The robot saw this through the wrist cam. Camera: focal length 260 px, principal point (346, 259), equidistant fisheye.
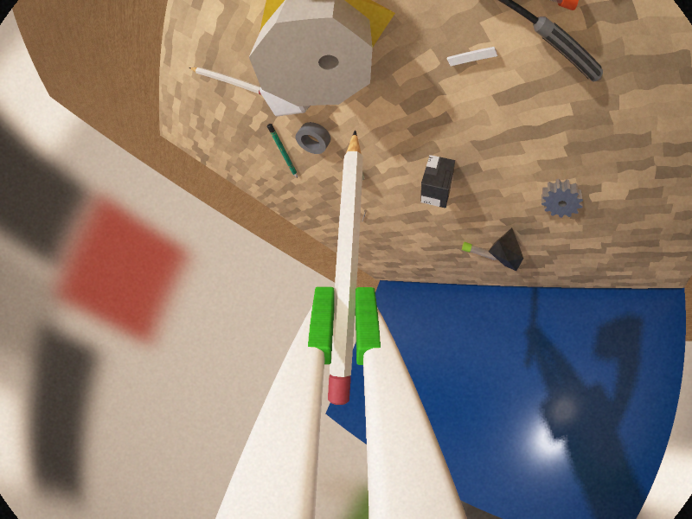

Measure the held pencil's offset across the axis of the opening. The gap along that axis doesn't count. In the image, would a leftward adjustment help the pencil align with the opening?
Yes
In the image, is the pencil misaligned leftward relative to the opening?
No
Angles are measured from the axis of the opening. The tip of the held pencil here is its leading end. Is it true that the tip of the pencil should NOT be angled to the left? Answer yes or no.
no
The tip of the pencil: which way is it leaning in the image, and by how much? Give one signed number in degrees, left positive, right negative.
-3°
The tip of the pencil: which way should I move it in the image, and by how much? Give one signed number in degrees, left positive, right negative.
3°
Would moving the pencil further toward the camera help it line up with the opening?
No
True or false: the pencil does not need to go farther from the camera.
False
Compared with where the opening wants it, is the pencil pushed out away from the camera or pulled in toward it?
Pulled in
